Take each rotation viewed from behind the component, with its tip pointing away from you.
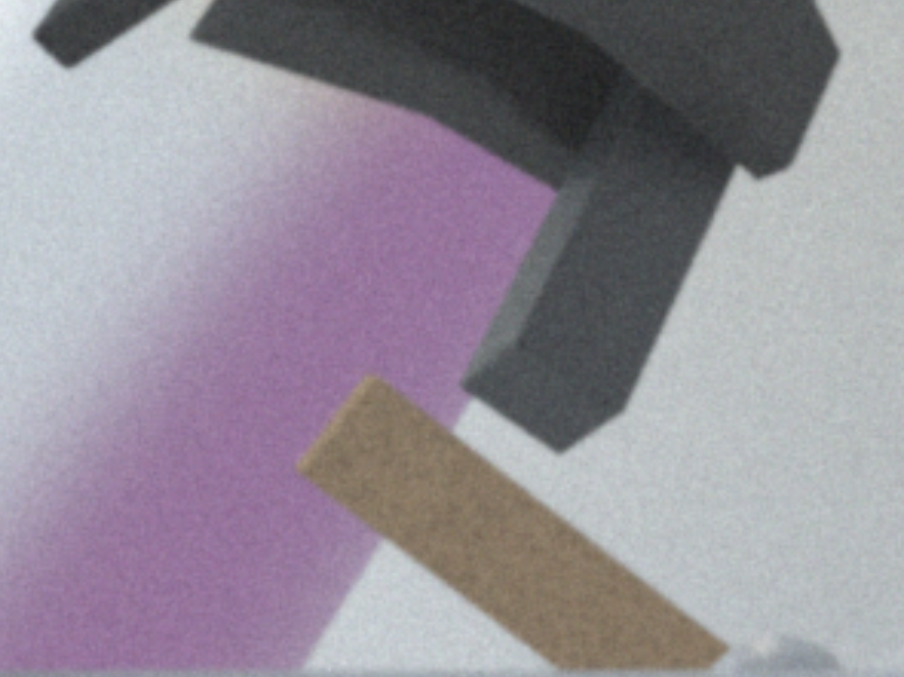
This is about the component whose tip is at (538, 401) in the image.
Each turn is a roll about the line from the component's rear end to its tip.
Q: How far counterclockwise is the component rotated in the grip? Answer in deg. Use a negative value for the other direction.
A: -13
